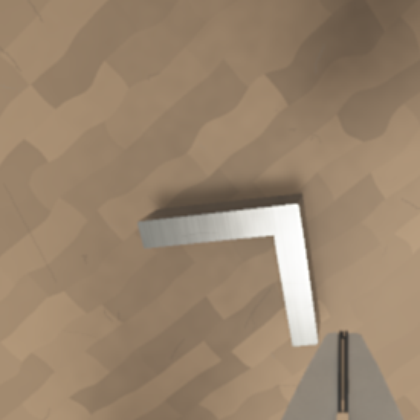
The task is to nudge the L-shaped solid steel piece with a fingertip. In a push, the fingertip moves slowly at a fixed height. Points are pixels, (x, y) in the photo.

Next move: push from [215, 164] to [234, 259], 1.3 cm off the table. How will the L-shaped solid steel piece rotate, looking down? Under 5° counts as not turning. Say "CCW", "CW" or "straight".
CCW
